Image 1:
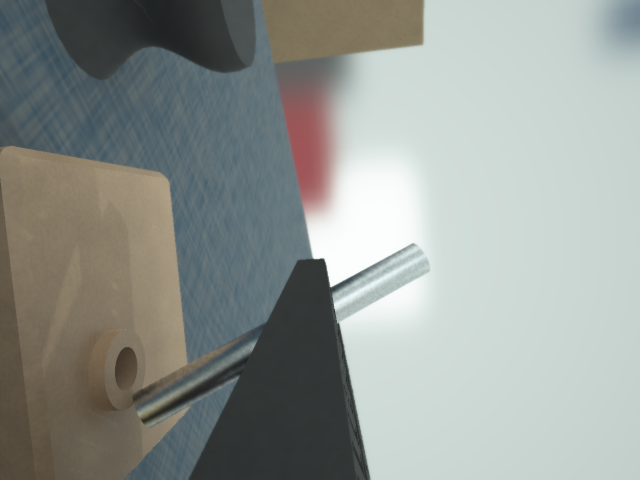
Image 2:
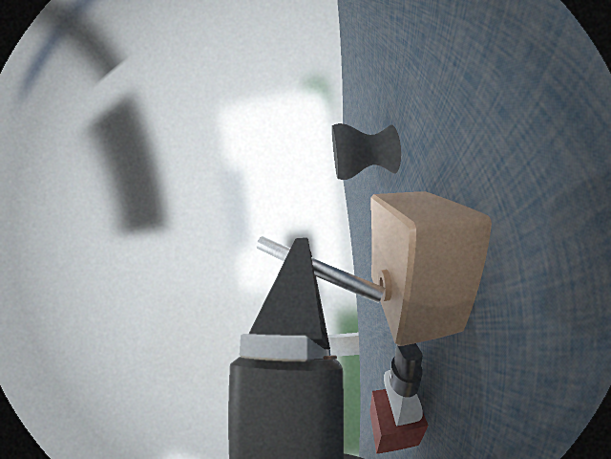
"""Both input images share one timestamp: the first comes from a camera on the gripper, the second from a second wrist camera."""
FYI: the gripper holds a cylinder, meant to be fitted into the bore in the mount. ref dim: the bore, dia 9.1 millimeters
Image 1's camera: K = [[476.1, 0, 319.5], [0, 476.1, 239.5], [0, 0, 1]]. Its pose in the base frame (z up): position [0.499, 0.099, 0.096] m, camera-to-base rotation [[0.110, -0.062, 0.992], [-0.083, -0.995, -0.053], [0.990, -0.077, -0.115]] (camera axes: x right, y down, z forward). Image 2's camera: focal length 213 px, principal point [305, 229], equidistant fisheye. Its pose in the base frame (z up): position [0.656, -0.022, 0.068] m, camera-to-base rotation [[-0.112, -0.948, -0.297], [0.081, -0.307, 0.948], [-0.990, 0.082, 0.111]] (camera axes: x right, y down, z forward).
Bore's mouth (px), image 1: [126, 368]
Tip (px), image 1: [142, 410]
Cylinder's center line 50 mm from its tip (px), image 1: [344, 299]
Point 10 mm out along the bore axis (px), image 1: [171, 366]
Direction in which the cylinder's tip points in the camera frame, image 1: [-0.87, 0.45, -0.19]
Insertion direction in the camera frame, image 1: [-0.99, 0.08, 0.11]
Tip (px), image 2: [381, 295]
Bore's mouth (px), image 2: [381, 285]
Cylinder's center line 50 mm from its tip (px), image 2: [292, 257]
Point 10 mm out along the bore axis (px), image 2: [362, 287]
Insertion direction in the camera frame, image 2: [0.99, -0.08, -0.11]
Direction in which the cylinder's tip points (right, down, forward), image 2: [0.87, 0.34, -0.35]
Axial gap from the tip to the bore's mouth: 2 mm
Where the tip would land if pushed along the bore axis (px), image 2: [385, 294]
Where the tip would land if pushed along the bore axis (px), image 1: [132, 410]
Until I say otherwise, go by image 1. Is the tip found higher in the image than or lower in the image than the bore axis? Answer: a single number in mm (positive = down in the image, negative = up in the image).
9
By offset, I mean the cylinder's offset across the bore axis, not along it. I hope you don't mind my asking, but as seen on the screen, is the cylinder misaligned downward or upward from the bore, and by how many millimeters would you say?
Downward, 9 mm
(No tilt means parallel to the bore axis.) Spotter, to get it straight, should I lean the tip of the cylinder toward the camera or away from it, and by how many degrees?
Away from the camera, 11.3°
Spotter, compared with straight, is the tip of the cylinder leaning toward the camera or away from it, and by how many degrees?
Toward the camera, 11.3°
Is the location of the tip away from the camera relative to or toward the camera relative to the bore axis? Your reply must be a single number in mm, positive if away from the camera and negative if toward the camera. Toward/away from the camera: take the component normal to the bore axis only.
4
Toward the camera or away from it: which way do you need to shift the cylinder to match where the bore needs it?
Toward
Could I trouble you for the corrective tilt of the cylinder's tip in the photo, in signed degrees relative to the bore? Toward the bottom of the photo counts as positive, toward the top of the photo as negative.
-26.7°
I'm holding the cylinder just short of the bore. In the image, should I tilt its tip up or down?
Up
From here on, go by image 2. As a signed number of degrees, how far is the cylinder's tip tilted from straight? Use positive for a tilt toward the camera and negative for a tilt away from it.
+7.4°
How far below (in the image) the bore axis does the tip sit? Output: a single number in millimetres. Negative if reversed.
5
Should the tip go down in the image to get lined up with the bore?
No
